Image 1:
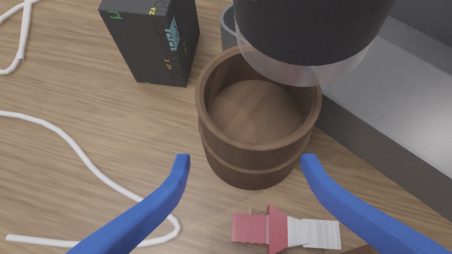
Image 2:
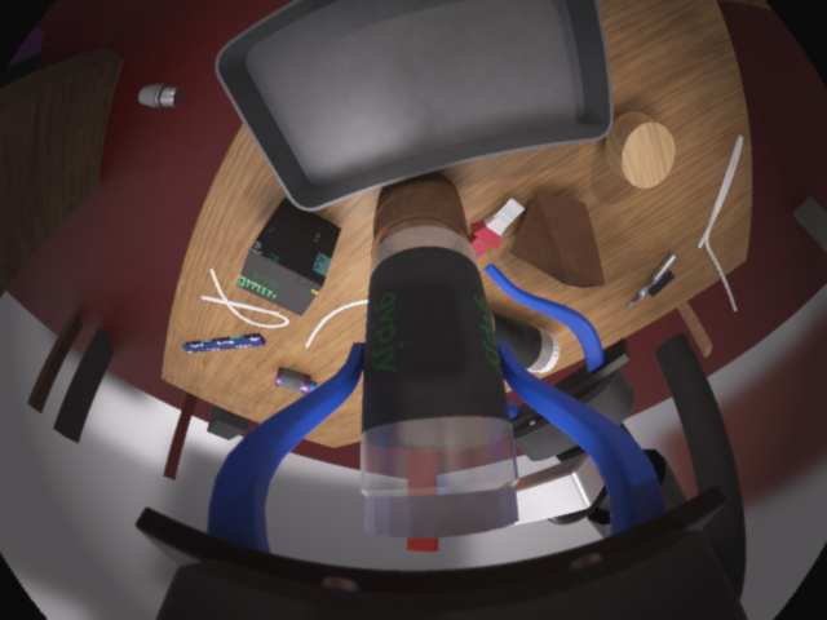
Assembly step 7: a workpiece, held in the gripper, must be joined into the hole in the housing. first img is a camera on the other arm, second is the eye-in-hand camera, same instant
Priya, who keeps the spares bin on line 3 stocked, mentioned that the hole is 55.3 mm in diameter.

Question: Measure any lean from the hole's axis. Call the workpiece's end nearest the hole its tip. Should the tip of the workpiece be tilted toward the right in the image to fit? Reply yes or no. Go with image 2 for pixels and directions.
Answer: yes

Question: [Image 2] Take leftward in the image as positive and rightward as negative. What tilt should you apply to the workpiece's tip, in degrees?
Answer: -2°

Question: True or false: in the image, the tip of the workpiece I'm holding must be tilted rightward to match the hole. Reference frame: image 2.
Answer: True

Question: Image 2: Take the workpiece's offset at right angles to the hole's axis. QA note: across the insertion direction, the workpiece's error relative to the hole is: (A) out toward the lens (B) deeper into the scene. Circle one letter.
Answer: A

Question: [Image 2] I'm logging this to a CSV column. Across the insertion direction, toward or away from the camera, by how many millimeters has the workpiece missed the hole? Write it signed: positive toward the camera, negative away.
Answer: 18.8

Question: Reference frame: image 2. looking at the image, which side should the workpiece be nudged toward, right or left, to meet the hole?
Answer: left

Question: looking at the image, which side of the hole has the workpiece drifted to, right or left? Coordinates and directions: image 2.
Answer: right

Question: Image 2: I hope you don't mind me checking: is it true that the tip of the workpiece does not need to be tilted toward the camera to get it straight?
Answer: Yes

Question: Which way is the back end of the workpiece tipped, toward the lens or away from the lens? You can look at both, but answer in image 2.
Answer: Away from the lens
